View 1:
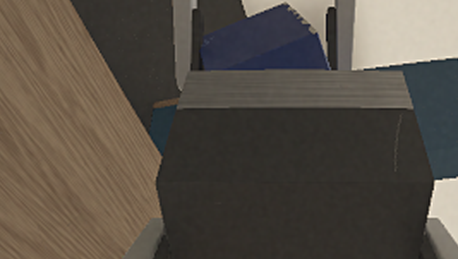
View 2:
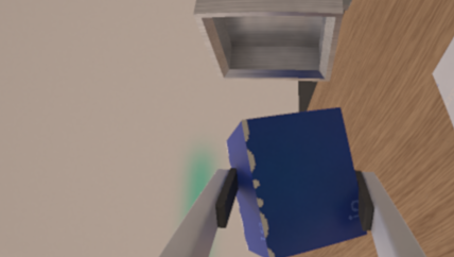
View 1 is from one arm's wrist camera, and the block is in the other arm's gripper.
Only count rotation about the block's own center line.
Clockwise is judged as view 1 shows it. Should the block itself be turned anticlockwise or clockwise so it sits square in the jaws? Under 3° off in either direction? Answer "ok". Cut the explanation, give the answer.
Clockwise
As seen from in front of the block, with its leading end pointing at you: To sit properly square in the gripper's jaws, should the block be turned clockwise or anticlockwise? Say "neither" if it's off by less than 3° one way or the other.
Clockwise
